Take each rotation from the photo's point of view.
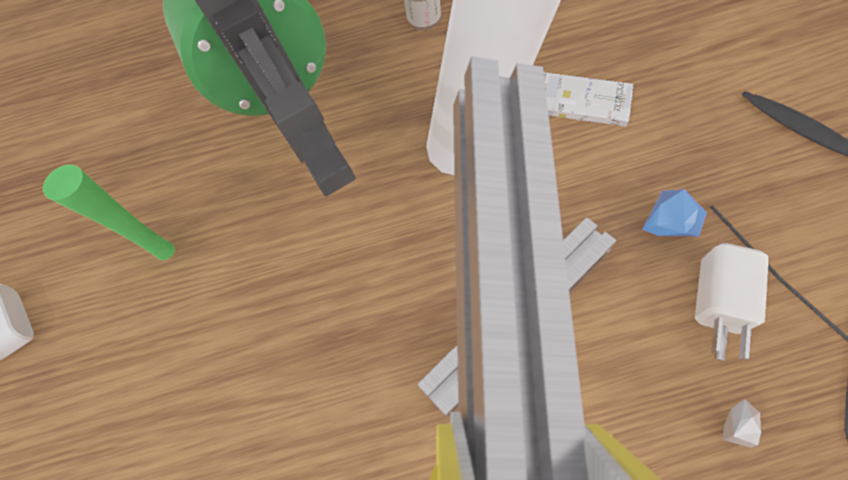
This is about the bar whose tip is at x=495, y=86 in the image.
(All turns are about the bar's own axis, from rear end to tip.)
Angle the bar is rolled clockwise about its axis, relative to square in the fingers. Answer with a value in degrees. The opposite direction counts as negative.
+11
